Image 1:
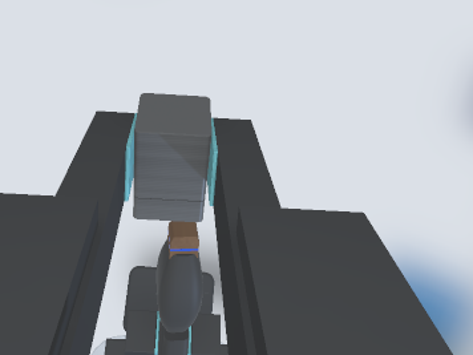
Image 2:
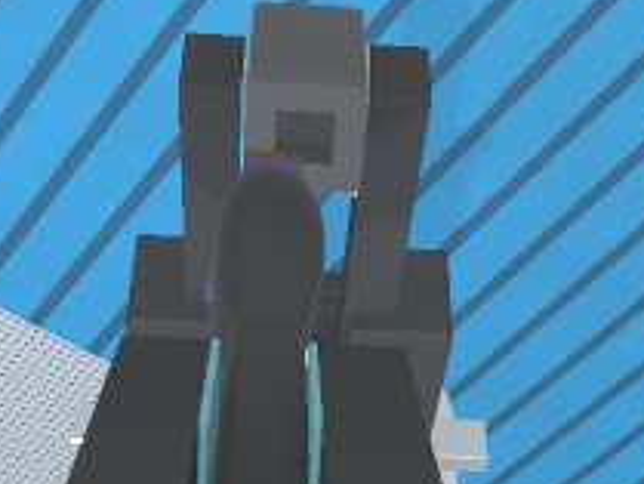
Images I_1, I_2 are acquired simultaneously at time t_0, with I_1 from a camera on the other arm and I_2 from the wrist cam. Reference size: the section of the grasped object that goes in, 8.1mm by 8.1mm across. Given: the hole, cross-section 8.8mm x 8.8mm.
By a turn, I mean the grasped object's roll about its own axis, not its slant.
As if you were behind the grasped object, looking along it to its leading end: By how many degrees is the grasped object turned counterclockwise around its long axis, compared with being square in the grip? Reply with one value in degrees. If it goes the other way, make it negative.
-6
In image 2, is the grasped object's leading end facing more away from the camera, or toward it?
away
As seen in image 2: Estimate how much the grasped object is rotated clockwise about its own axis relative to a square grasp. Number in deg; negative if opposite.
6
